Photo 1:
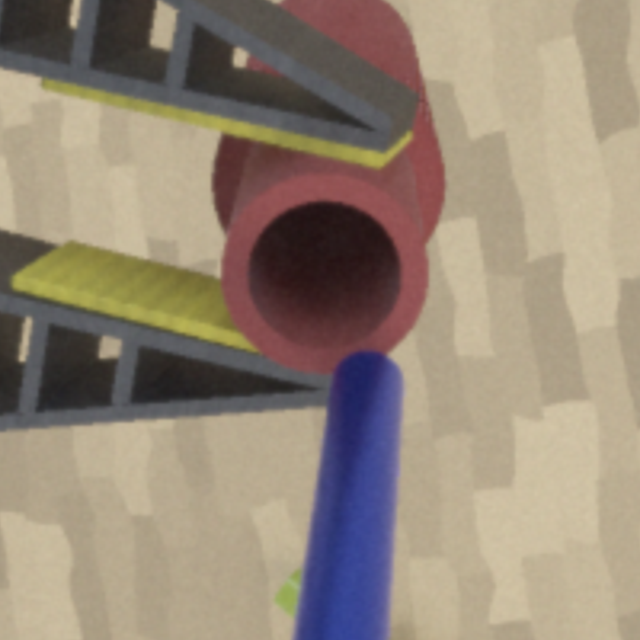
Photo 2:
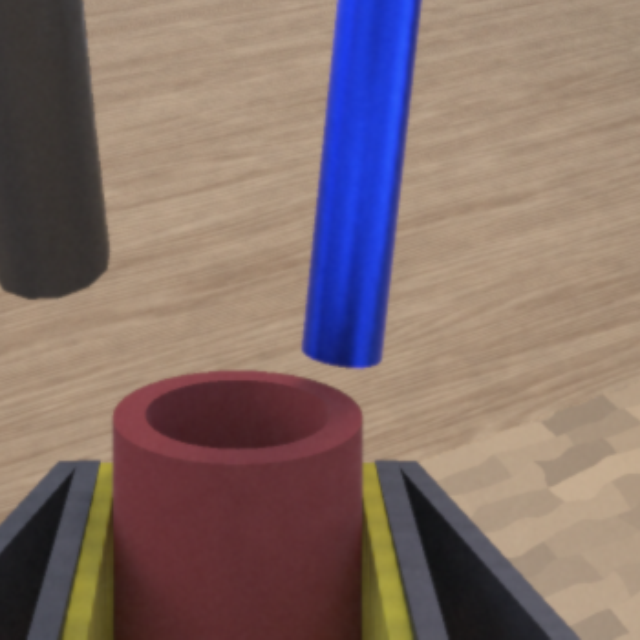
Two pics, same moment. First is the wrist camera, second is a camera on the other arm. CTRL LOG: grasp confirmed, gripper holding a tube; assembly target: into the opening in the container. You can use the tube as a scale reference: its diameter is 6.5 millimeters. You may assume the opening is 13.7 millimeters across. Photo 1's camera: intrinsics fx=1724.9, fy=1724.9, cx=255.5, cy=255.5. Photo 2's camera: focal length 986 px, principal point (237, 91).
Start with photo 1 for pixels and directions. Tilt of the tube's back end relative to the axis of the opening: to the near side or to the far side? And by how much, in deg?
Far side, 5°

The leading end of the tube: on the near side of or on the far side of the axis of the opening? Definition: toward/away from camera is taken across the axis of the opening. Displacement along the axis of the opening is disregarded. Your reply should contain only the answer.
Far side

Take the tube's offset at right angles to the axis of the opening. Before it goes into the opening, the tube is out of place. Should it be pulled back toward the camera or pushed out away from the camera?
Pulled back

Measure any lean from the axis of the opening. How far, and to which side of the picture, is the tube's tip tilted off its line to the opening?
3° to the right
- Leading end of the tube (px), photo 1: (367, 383)
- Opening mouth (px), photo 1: (324, 275)
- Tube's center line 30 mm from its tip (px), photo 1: (349, 560)
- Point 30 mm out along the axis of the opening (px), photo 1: (319, 394)
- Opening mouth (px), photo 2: (237, 411)
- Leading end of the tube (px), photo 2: (341, 353)
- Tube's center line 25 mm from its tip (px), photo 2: (374, 40)
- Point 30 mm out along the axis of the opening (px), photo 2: (237, 6)
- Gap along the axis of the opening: 2.6 mm
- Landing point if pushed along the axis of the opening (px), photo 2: (341, 385)
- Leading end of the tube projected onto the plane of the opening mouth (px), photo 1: (367, 373)
